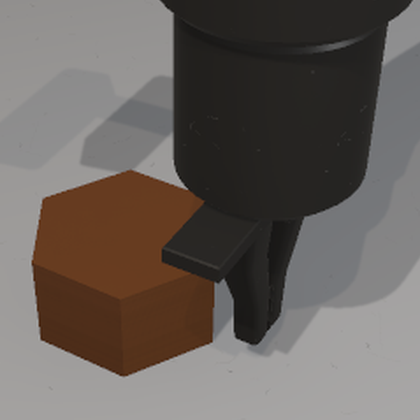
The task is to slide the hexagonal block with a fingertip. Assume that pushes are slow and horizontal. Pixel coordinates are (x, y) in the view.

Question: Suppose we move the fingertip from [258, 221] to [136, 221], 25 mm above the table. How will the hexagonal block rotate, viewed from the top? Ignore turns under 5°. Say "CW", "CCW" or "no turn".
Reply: CCW
